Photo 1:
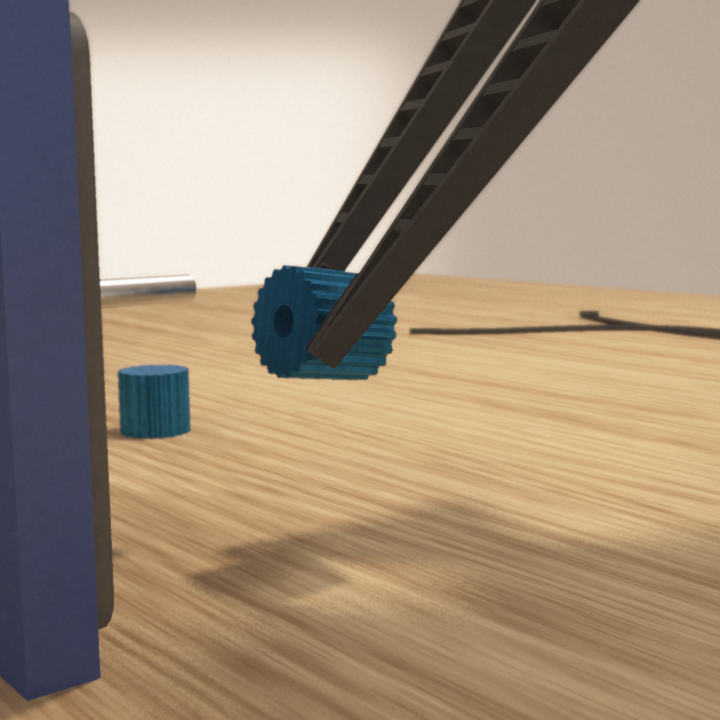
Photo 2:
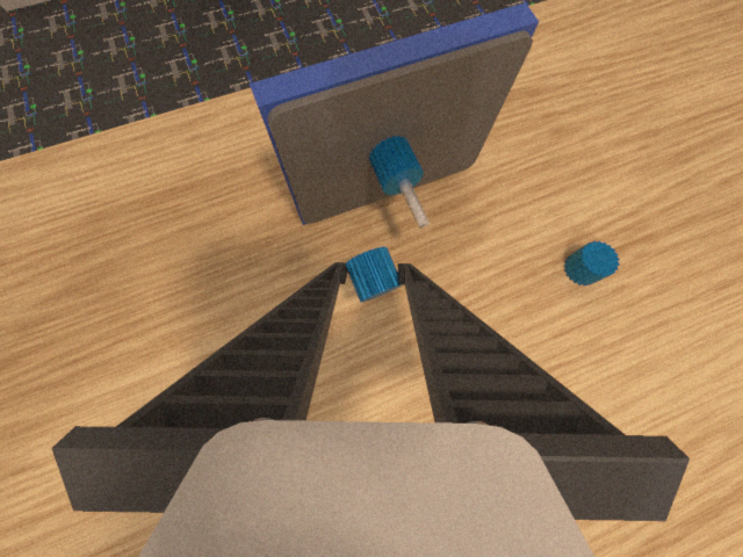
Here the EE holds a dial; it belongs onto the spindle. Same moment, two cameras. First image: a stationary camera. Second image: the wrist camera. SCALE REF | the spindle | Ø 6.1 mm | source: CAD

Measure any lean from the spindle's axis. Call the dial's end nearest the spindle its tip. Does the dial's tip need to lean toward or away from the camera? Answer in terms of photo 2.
It needs to lean away from the camera.
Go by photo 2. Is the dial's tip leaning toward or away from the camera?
It's leaning toward the camera.
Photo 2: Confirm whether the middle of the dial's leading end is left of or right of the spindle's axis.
Left
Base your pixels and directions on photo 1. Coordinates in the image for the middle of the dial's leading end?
[283, 321]
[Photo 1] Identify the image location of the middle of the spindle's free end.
[191, 287]
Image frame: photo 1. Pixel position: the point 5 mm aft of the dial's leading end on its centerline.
[304, 322]
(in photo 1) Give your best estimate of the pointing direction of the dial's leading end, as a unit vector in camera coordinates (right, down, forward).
[-0.76, -0.04, -0.65]
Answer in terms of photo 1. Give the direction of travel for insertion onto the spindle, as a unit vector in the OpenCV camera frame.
[-0.77, 0.10, -0.62]
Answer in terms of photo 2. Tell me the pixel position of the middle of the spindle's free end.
[425, 227]
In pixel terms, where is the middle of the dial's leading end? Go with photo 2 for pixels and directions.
[366, 256]
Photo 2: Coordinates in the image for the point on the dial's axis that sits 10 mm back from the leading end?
[373, 275]
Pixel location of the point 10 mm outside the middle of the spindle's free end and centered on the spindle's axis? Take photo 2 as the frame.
[434, 245]
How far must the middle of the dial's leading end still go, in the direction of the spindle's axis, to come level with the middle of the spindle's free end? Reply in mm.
1.7 mm
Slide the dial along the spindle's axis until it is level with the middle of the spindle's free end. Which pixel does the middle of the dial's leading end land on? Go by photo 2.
[364, 253]
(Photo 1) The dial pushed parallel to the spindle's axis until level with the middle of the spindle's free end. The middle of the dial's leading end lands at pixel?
[276, 322]
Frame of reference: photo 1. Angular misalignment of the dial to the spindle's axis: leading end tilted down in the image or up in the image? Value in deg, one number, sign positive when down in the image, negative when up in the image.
-8
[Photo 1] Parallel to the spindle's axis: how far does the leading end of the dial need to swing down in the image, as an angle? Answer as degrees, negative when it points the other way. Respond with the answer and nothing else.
8
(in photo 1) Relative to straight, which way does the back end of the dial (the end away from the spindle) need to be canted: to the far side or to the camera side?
Camera side
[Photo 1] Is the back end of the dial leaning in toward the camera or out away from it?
away
